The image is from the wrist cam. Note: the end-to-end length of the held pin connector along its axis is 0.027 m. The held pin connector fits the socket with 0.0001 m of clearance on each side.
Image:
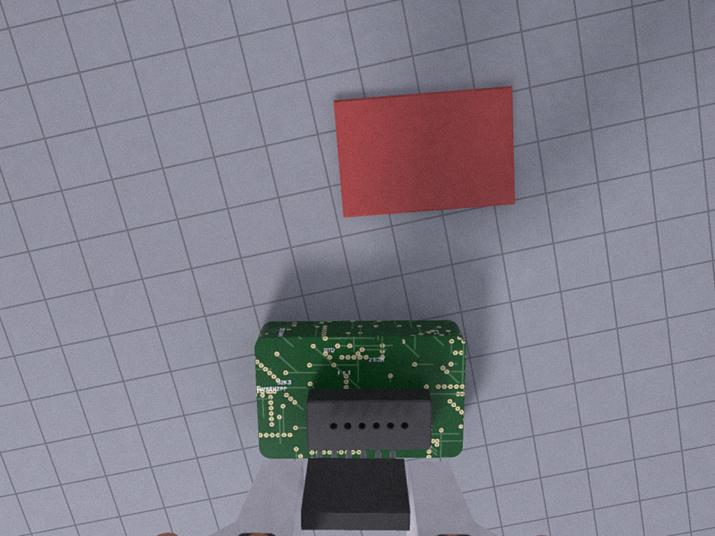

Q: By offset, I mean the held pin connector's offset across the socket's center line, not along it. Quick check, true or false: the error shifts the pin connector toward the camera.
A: False
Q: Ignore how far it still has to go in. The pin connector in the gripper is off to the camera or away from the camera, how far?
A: Away from the camera, 4 mm.
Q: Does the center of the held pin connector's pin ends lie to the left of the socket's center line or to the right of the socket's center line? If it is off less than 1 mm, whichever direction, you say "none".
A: Left
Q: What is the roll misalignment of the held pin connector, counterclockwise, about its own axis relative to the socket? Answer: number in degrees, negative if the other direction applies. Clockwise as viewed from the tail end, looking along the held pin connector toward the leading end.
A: -1
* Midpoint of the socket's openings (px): (369, 425)
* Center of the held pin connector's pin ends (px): (356, 452)
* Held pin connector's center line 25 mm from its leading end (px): (355, 515)
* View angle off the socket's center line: 28°
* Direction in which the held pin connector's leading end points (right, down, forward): [0.00, -0.24, 0.97]
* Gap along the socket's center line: 6 mm
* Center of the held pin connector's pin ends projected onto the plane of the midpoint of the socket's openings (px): (356, 440)
